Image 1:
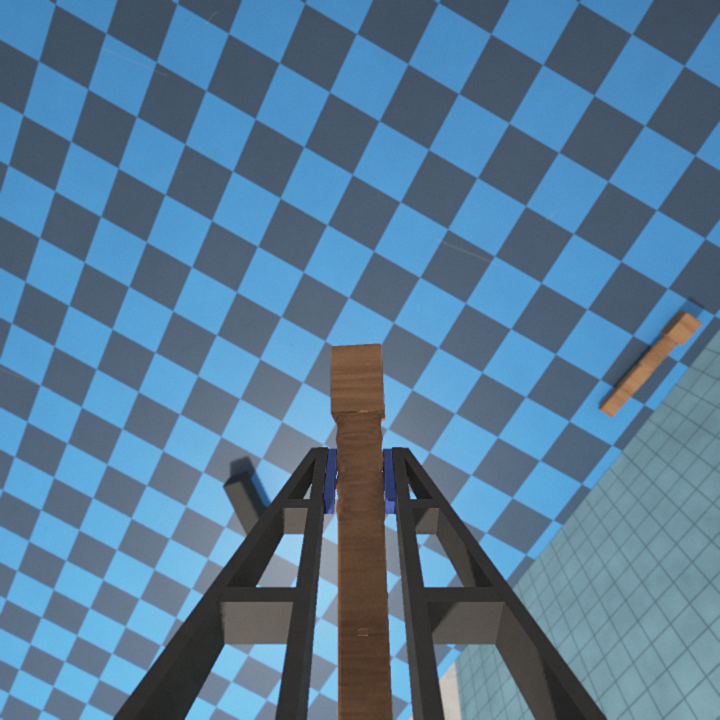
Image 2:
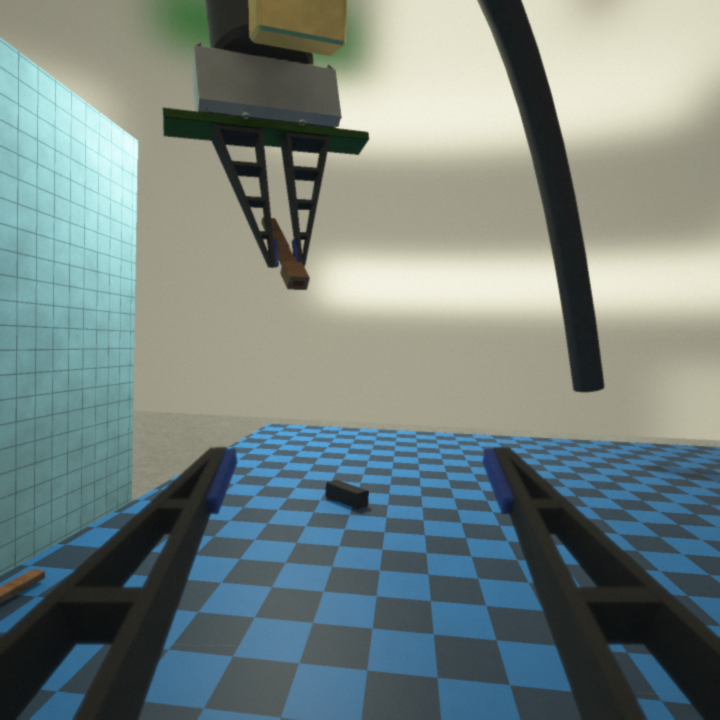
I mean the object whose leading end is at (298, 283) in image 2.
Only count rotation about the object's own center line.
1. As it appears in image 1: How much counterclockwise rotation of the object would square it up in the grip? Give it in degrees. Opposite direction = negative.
-5

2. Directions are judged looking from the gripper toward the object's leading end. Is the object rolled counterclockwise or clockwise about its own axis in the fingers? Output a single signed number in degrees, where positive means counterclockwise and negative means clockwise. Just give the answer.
5

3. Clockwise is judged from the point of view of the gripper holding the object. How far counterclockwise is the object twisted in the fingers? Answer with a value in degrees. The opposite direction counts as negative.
5

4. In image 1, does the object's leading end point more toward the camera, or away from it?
Away
